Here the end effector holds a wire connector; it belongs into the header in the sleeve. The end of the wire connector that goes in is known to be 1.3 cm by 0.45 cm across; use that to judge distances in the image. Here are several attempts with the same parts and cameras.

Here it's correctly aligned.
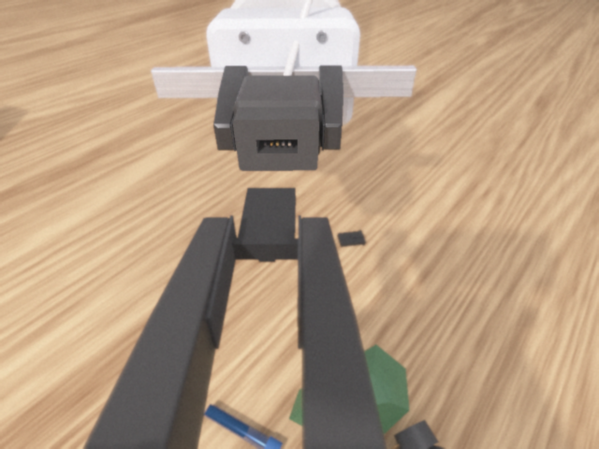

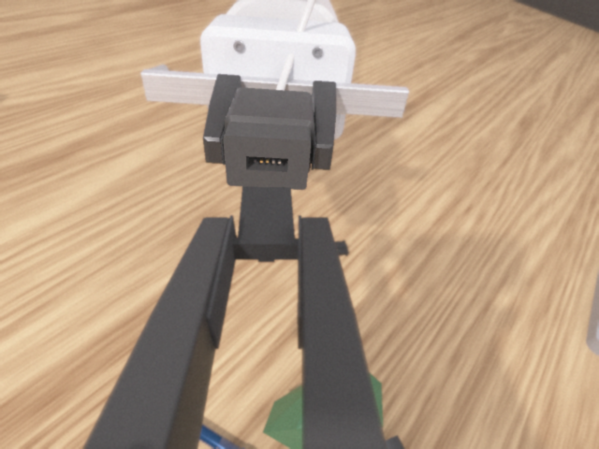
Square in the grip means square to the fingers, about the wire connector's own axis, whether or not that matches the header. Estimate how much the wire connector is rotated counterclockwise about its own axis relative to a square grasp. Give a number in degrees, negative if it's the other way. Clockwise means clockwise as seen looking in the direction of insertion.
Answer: -4
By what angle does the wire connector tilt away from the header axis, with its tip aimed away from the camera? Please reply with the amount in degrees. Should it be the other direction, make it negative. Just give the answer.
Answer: 0
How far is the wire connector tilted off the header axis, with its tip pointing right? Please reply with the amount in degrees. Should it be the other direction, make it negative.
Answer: -4
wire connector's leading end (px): [266, 193]

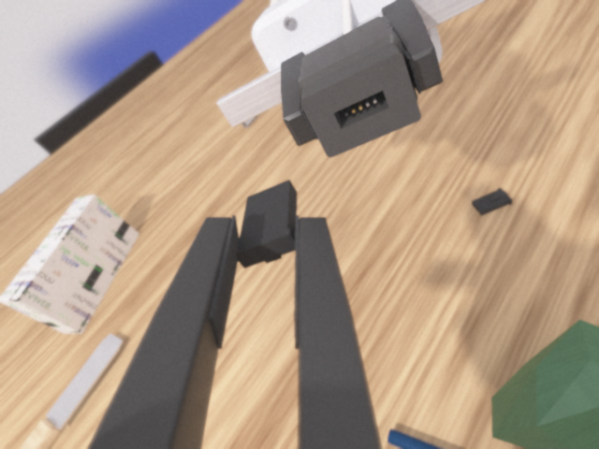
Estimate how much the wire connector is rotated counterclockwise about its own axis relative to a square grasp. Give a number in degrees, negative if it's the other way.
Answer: +26
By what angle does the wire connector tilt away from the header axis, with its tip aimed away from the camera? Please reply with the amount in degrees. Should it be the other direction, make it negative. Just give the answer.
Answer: -1
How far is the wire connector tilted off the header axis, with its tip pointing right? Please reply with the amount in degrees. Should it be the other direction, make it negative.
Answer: -3
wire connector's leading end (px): [272, 193]

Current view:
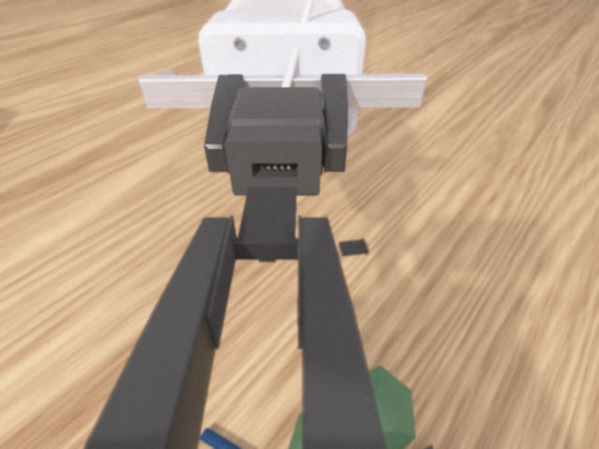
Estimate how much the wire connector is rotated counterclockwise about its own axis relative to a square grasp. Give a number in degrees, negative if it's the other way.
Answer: 0
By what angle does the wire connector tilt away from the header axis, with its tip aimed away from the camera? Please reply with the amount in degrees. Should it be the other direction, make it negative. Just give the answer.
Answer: 0
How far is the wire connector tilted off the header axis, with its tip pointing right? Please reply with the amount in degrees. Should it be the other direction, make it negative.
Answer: +1
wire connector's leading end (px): [272, 193]

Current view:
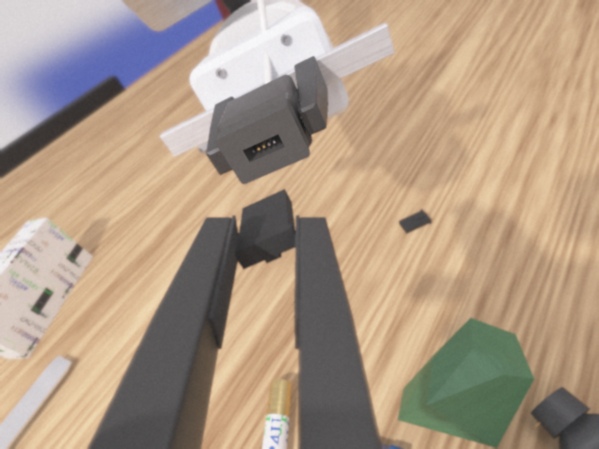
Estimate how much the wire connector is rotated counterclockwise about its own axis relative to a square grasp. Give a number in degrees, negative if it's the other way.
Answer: +24
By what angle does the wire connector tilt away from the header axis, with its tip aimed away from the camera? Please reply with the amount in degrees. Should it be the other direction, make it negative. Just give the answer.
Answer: +7
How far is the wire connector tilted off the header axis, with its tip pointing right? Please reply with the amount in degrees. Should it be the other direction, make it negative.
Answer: -2
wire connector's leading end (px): [267, 204]

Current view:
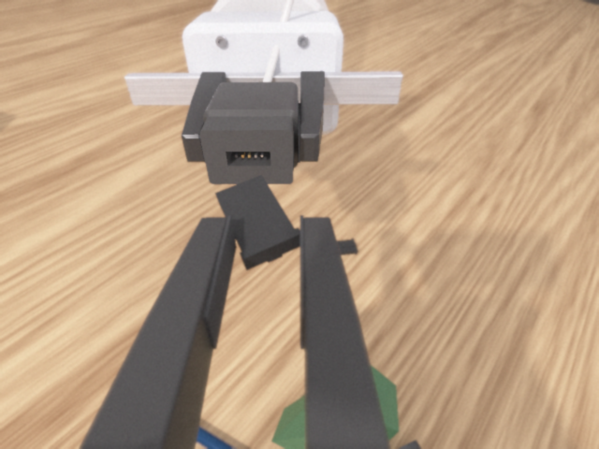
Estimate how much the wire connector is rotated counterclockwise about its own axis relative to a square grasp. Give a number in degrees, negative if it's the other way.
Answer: +4
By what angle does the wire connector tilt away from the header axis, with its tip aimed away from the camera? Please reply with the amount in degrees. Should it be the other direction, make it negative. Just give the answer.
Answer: -3
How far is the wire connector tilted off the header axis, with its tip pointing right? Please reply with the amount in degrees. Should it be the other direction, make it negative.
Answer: -28
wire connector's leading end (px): [240, 188]

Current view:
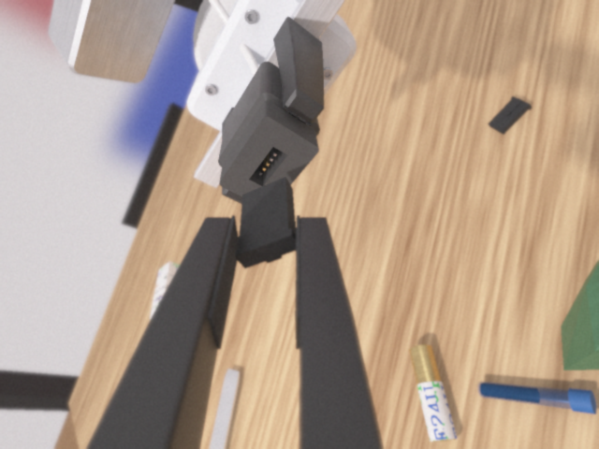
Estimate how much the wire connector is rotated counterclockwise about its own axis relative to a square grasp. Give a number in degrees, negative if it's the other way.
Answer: +24
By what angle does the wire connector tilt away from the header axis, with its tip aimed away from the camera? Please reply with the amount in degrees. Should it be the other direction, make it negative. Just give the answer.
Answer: 0
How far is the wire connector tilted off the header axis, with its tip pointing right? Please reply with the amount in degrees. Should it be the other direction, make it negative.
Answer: 0
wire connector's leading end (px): [267, 191]

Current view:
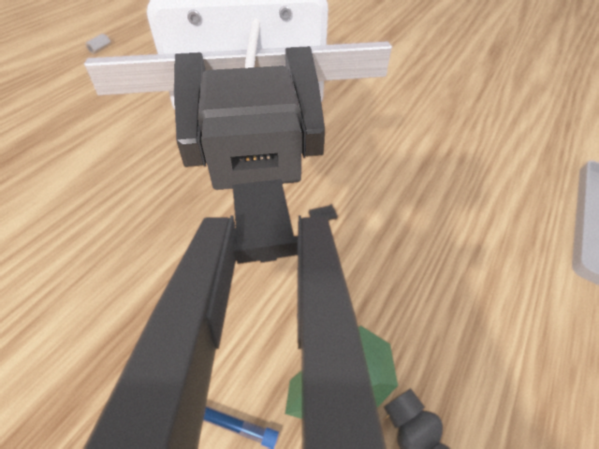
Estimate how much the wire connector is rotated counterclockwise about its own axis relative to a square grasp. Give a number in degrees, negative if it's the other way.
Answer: -1
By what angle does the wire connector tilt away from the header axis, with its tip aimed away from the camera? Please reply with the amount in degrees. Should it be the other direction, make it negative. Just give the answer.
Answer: 0
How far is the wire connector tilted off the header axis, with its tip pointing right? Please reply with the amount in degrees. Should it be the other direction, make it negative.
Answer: -2
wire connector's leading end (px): [257, 187]
